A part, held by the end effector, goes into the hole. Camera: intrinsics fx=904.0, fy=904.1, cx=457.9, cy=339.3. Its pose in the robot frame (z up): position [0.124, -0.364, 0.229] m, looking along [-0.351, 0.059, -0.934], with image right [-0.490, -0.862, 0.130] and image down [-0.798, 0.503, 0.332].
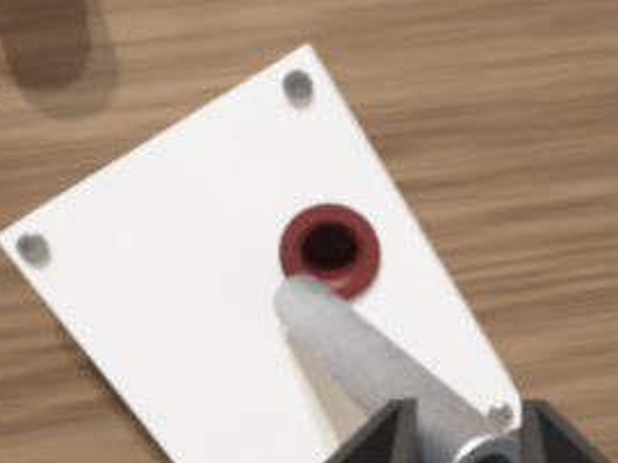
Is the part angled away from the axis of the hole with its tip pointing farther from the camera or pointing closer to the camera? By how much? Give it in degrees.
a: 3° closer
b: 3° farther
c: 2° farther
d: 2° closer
b
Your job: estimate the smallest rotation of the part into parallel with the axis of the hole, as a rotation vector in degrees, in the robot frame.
[-15, 7, 0]
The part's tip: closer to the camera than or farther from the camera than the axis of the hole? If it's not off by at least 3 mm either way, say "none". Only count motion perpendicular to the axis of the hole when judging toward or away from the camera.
farther
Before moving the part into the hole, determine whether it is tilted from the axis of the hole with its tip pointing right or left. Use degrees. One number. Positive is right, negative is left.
-17
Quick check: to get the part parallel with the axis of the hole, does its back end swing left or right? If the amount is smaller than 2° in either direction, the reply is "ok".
left
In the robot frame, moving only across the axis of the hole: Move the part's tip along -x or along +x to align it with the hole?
+x
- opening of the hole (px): (330, 254)
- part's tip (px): (300, 302)
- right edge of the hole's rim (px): (359, 257)
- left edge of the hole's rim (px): (300, 252)
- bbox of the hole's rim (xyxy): [300, 226, 359, 282]
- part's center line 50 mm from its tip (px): (375, 372)
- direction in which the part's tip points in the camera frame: [-0.42, -0.28, 0.86]
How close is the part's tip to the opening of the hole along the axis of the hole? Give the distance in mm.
Hard to tell when looking along the axis: about 0 to 8 mm. A look from the side would settle it.
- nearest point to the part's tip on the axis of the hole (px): (330, 258)
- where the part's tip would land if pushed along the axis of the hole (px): (300, 298)
